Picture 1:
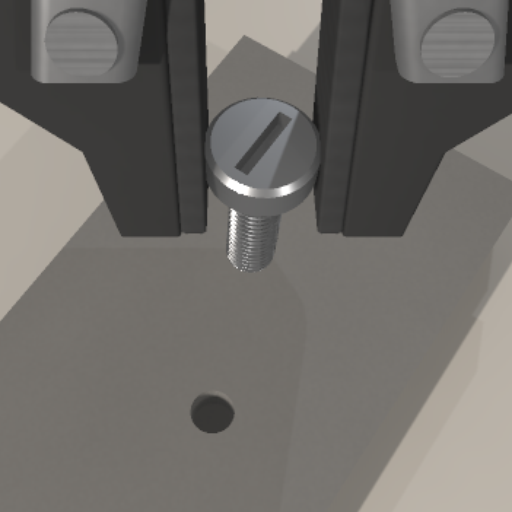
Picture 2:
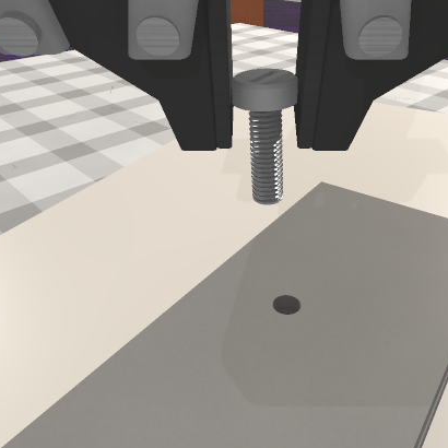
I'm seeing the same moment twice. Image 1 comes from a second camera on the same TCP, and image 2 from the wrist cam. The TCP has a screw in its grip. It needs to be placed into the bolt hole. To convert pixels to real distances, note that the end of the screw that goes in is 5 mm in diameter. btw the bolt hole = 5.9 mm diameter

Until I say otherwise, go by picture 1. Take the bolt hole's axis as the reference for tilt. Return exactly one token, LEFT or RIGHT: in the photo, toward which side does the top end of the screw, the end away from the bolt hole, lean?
RIGHT

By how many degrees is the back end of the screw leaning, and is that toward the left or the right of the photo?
2.4°, toward the right.

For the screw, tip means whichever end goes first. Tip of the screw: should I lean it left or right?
Right.

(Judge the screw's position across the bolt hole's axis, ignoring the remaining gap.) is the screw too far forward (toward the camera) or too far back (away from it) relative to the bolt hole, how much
too far back, 8 mm

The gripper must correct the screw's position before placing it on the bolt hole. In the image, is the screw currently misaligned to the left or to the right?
To the right

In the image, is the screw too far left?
No
